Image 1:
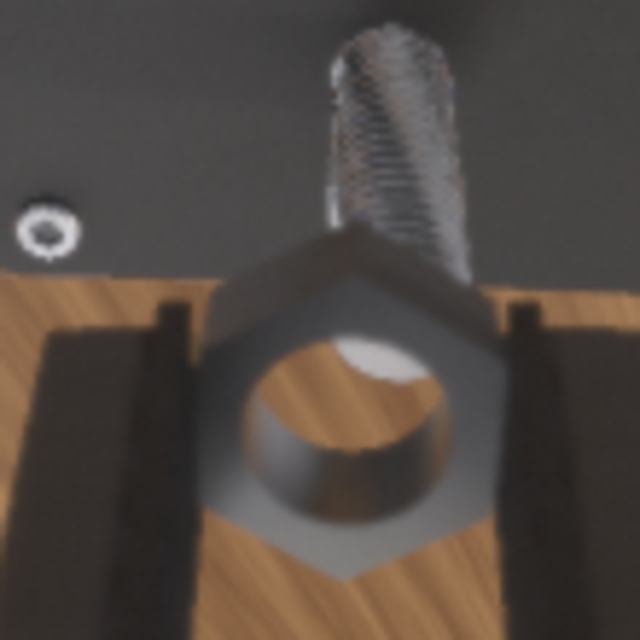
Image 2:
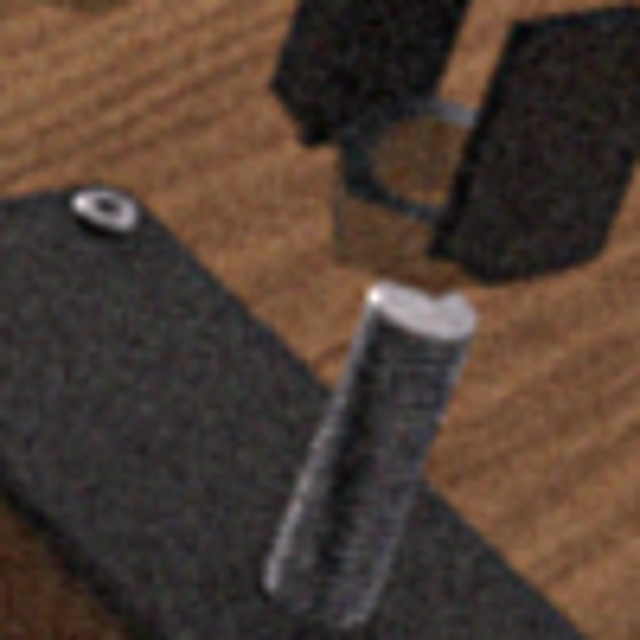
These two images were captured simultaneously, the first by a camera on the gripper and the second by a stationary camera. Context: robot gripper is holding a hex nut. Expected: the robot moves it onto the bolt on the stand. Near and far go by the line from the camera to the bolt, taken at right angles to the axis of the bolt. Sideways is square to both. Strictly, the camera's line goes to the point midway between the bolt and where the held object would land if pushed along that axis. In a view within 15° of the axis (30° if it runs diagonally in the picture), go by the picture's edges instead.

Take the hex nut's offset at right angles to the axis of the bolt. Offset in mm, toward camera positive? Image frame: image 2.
6.2 mm

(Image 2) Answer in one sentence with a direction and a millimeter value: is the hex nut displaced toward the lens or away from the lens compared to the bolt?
It is displaced 6.2 mm toward the lens.

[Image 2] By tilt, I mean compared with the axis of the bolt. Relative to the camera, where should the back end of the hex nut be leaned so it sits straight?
Away from the camera

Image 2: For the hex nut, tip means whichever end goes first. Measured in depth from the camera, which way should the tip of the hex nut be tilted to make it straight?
Toward the camera

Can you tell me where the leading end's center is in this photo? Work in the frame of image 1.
(350, 365)

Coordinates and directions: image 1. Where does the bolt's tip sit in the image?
(401, 329)

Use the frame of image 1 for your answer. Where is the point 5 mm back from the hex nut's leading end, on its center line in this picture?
(349, 416)

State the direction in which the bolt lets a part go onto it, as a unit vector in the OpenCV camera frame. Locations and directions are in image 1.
[0.00, -0.69, 0.73]

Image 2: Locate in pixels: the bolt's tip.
(425, 306)

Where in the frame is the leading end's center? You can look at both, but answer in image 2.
(426, 233)

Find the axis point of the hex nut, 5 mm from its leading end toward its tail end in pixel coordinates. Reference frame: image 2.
(433, 180)

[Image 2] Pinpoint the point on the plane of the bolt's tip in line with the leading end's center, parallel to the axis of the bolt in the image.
(386, 339)

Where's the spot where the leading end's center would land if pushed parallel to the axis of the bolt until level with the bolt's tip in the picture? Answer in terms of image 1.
(350, 243)

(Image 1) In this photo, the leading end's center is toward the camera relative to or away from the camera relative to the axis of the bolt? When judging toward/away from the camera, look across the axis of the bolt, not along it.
Toward
